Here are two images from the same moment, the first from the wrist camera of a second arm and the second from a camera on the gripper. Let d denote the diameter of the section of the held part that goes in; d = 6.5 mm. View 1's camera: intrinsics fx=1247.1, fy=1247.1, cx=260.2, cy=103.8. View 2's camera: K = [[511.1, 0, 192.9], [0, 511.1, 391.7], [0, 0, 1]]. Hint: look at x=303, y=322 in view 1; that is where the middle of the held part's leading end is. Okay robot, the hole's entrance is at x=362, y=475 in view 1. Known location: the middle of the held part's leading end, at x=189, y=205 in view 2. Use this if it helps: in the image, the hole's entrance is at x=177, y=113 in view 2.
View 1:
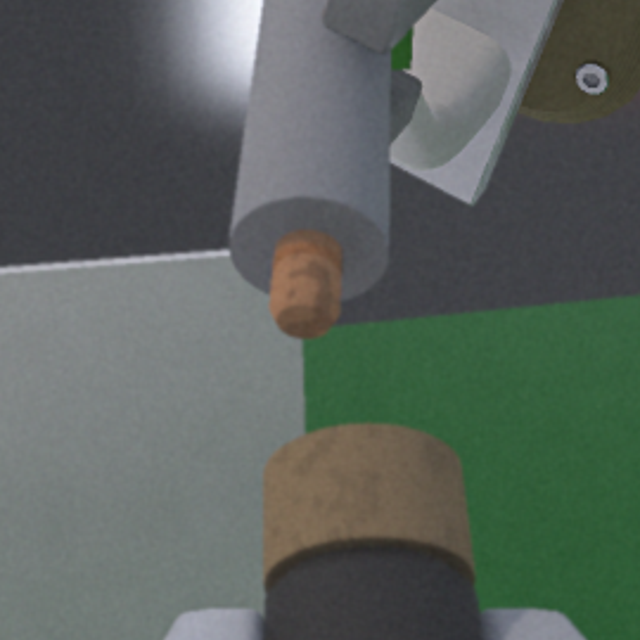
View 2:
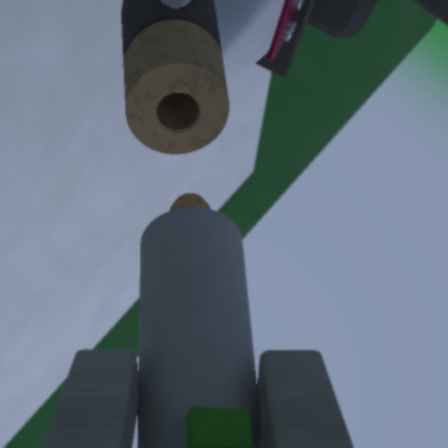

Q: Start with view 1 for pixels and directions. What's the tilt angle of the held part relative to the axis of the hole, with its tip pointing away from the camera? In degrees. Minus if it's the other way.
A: -4
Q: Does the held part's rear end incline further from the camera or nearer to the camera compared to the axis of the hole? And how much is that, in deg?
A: Further, 4°
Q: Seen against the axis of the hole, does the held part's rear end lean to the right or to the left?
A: Right
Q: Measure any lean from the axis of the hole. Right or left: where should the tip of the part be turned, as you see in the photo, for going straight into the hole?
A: right
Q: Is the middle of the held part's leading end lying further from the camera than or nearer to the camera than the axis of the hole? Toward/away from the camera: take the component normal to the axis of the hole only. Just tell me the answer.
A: Nearer
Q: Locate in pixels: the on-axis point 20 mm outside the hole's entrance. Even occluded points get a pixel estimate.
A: x=349, y=281
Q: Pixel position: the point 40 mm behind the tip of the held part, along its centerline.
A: x=323, y=44
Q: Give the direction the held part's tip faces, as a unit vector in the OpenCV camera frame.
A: [-0.08, 0.66, -0.74]
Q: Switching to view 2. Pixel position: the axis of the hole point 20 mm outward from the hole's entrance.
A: x=187, y=214
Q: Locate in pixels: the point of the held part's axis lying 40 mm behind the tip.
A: x=199, y=443
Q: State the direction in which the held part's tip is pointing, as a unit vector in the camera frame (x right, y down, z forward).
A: [-0.03, -0.89, 0.45]
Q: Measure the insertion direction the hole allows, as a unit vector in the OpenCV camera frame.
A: [-0.08, -0.93, 0.36]
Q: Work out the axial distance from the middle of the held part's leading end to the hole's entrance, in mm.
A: 14 mm
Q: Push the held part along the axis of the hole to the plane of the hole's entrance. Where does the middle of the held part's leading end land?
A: x=183, y=137
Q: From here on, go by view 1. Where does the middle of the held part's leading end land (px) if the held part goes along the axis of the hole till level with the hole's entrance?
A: x=307, y=465
